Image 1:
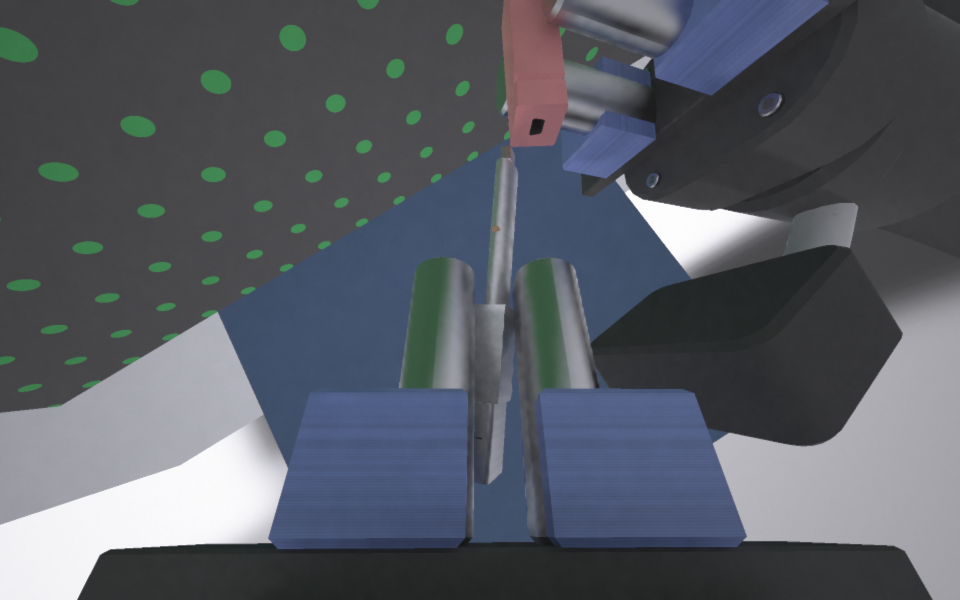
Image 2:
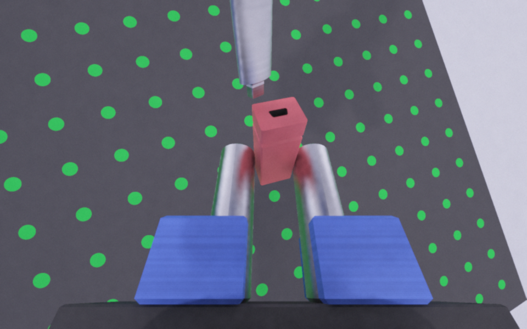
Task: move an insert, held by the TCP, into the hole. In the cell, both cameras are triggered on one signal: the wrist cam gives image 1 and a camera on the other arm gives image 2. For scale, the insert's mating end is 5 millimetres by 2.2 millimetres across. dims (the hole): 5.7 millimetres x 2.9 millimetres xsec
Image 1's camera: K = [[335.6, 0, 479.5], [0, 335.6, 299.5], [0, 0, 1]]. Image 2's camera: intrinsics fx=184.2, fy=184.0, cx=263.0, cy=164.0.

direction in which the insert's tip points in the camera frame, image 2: [0.01, 0.63, 0.78]
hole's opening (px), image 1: (536, 127)
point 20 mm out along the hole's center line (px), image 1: (544, 209)
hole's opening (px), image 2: (278, 112)
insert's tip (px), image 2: (256, 94)
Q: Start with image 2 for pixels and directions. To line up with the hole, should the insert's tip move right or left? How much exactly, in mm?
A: right, 6.7 mm
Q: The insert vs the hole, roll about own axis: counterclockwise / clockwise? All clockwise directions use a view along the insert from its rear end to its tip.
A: counterclockwise
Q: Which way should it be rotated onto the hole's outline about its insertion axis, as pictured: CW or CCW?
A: CW
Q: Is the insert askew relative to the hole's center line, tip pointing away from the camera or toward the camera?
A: toward
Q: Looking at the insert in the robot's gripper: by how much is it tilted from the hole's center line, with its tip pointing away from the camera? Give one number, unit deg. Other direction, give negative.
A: -7
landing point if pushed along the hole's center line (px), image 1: (507, 142)
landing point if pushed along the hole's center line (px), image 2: (256, 102)
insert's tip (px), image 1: (508, 151)
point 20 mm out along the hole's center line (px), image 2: (287, 35)
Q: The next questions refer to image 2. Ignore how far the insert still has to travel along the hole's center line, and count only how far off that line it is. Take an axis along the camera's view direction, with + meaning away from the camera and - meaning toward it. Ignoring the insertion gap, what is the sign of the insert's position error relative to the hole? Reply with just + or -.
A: +
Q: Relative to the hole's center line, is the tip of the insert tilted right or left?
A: right
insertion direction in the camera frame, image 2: [-0.02, 0.53, 0.85]
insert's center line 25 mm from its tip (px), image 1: (501, 250)
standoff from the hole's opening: 2.5 mm
